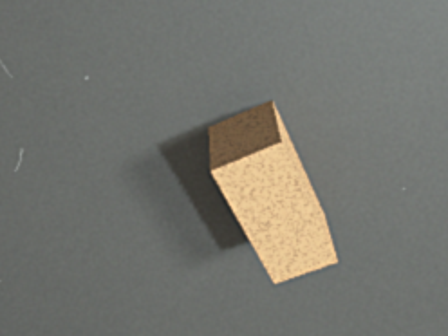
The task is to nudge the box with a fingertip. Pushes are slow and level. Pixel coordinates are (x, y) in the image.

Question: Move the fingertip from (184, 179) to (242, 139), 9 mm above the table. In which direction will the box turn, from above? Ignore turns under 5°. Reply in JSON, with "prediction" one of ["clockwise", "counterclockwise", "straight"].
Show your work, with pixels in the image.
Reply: In the image, it goes mostly right.
The center of mass is at (273, 194). Projected to the push's height, it's at (271, 182).
The push's line passes above the center of mass.
Pushing right, above the center of mass, turns it clockwise.
Answer: {"prediction": "clockwise"}
